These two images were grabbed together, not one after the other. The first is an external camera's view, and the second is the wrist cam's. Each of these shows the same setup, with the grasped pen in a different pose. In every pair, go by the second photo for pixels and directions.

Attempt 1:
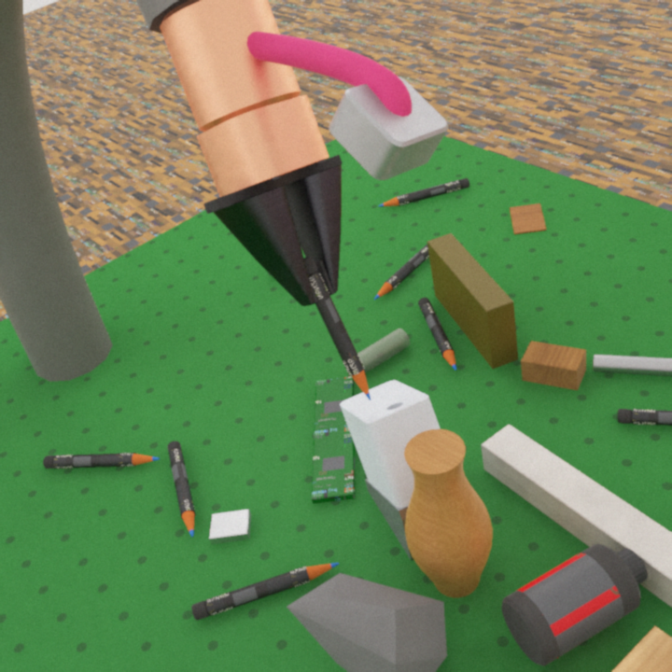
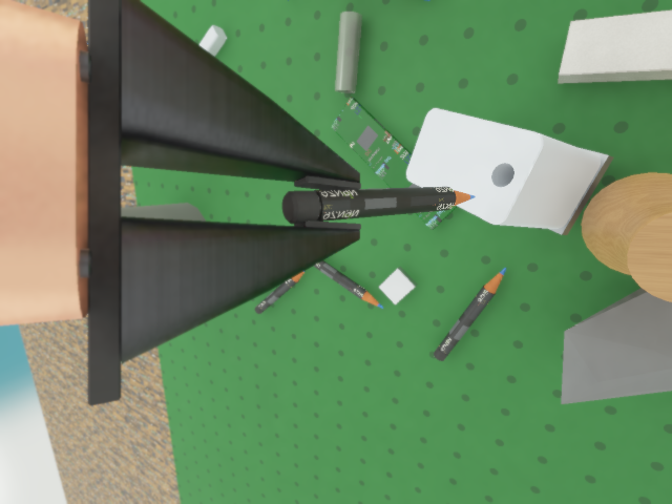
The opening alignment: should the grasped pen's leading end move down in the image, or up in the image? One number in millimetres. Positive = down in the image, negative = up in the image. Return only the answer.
-11.3
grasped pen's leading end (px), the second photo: (474, 196)
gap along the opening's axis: 8.5 mm

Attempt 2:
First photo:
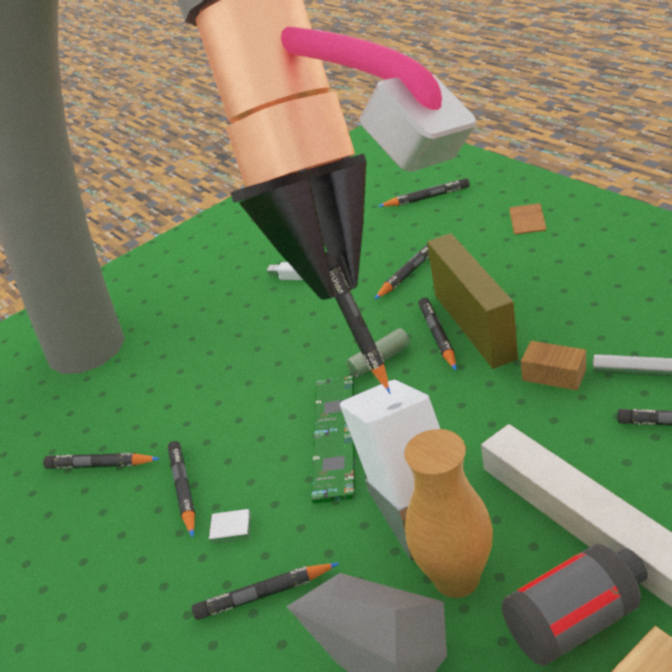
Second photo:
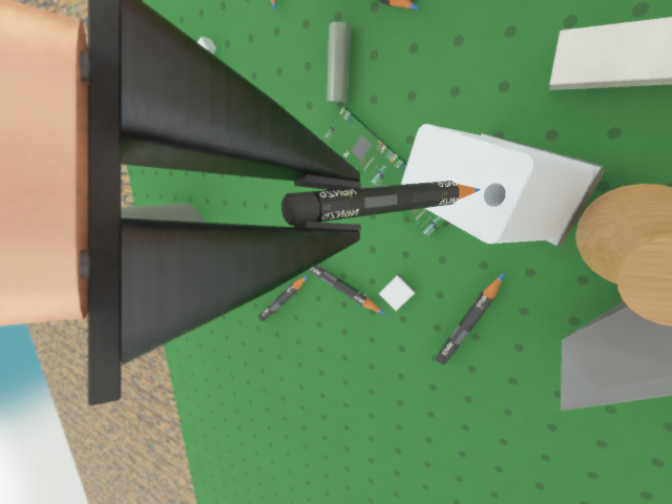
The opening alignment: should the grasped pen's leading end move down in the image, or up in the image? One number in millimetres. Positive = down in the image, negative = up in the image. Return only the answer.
1.9
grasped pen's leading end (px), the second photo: (479, 189)
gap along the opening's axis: 6.6 mm
